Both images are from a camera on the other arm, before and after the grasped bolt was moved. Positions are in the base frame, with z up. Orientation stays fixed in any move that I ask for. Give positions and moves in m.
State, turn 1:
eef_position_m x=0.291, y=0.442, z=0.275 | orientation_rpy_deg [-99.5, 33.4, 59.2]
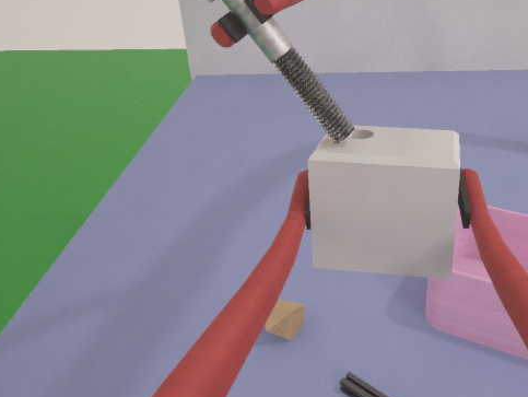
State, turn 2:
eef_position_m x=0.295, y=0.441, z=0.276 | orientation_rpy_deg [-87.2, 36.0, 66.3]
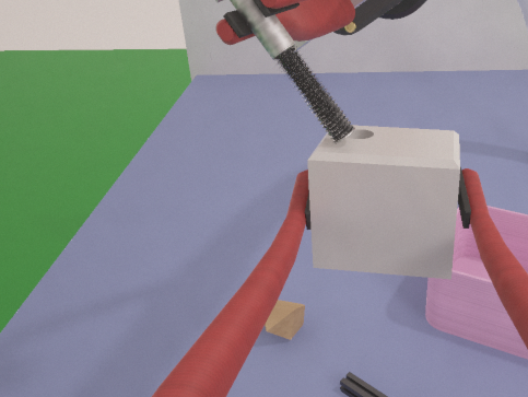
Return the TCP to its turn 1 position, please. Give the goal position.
x=0.291, y=0.442, z=0.275
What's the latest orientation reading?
[-87.2, 36.0, 66.3]
